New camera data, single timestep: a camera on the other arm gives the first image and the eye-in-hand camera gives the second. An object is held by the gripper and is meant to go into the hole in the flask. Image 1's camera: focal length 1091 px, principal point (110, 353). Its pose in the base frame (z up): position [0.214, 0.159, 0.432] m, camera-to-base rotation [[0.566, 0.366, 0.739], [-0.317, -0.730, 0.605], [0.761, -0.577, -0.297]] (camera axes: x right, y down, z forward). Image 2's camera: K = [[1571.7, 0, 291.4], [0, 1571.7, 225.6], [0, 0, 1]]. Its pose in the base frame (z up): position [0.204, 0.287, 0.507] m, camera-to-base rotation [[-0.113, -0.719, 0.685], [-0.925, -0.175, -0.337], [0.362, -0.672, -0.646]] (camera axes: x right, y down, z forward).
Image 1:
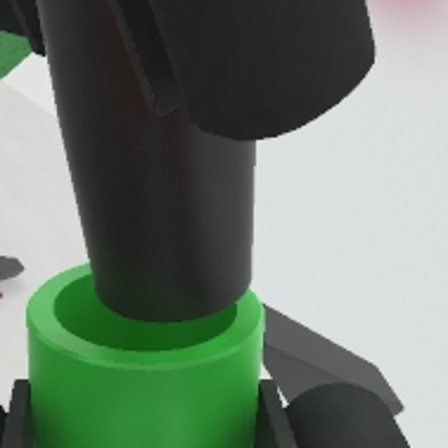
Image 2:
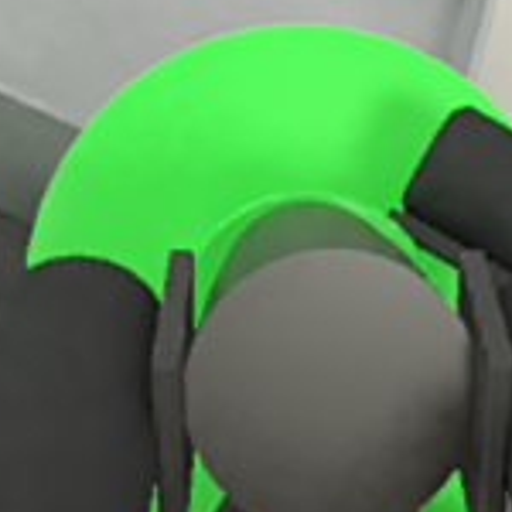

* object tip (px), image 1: (172, 279)
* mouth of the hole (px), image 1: (145, 305)
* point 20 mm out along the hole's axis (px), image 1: (148, 125)
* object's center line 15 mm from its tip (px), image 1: (161, 151)
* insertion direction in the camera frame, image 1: [0.00, 0.86, 0.50]
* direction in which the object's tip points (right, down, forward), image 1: [0.11, 0.81, 0.57]
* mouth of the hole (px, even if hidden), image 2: (308, 323)
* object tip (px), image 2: (309, 288)
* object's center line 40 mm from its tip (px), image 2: (332, 394)
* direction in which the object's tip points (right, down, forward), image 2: [-0.03, -0.14, 0.99]
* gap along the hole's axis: 2.4 mm
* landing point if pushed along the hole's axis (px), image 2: (308, 287)
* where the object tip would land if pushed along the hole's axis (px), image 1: (172, 298)
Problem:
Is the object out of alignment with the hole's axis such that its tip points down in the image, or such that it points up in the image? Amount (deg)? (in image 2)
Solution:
up, 8°
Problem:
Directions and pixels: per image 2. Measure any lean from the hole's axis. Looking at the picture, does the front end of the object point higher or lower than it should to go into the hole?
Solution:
higher
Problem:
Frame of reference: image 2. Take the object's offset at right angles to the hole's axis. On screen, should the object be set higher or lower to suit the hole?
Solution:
lower
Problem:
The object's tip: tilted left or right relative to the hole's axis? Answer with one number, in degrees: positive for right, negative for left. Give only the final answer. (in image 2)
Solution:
-1
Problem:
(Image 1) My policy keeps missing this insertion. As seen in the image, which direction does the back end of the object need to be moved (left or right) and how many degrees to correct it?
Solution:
Right, 6 degrees
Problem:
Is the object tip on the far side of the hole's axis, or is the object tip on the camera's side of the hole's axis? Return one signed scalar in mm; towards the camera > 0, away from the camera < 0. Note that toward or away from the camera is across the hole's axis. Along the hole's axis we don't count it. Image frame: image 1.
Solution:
-1.8
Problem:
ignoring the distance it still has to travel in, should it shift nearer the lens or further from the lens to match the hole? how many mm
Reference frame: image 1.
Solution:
nearer the lens, 1.8 mm
